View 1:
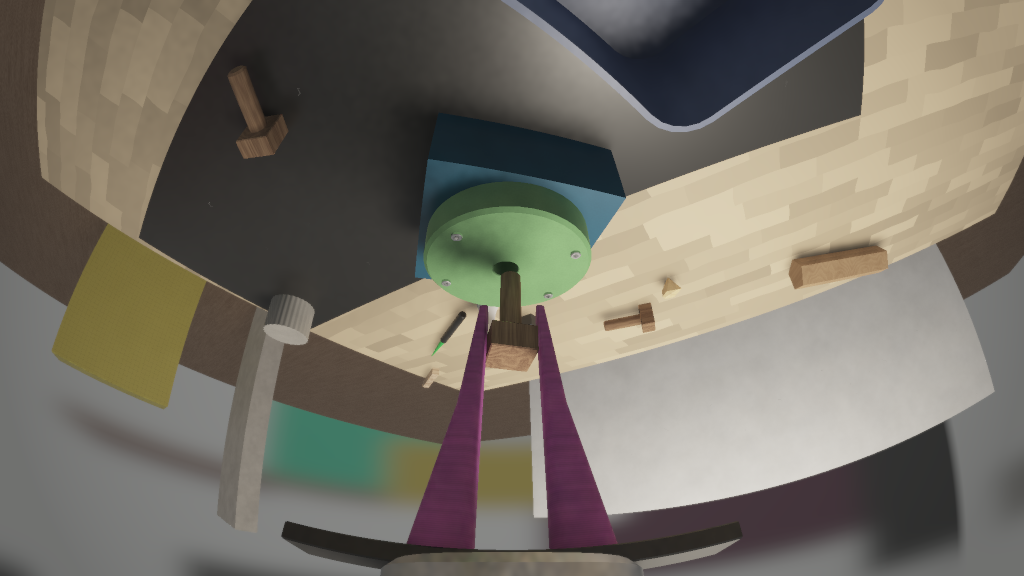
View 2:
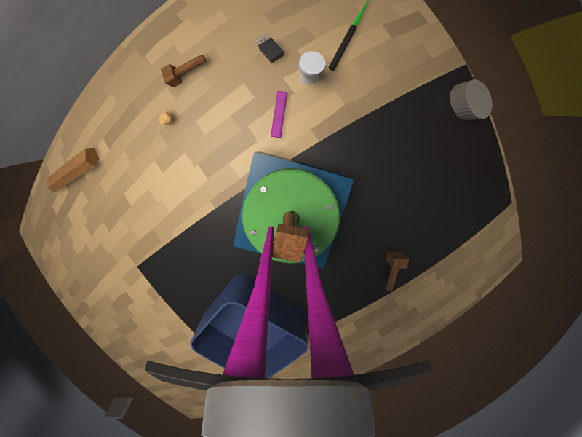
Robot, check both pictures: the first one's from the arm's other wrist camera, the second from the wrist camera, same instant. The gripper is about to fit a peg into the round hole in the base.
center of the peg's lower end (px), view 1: (510, 276)

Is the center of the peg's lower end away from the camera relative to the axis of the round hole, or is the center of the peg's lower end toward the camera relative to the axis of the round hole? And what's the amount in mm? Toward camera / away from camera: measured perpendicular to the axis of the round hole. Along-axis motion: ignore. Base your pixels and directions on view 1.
away, 2.7 mm

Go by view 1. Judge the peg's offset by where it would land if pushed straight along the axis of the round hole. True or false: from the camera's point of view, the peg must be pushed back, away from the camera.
False
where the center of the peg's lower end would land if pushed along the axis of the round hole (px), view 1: (510, 272)
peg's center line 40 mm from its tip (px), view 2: (289, 241)
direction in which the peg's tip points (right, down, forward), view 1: [0.00, -0.76, 0.65]
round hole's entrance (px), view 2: (292, 218)
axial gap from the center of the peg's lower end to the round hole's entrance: 2.4 mm
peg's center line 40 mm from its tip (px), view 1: (510, 343)
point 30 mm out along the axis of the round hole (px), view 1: (506, 323)
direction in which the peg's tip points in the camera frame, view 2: [0.00, -0.43, 0.90]
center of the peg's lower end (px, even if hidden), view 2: (289, 216)
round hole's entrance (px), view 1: (505, 269)
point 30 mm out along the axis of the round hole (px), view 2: (291, 231)

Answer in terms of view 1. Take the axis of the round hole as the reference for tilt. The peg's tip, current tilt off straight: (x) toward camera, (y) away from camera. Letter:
y

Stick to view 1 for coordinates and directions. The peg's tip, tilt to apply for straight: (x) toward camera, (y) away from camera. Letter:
x

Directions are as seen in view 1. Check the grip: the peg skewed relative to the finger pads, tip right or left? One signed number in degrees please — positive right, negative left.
0

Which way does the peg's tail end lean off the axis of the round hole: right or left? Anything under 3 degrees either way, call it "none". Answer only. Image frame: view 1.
none
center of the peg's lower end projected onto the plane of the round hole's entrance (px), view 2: (289, 215)
